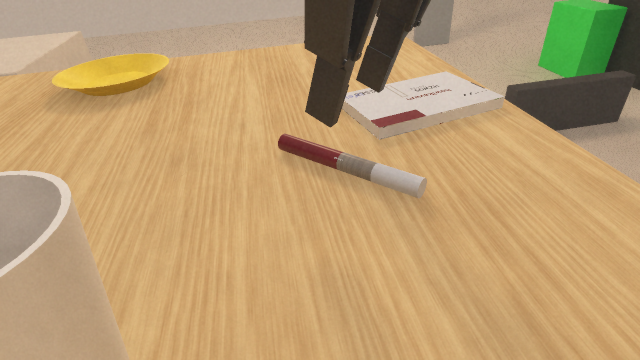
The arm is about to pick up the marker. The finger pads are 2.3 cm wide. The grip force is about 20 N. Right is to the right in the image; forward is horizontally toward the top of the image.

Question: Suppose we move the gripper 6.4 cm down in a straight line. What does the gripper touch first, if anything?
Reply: The table
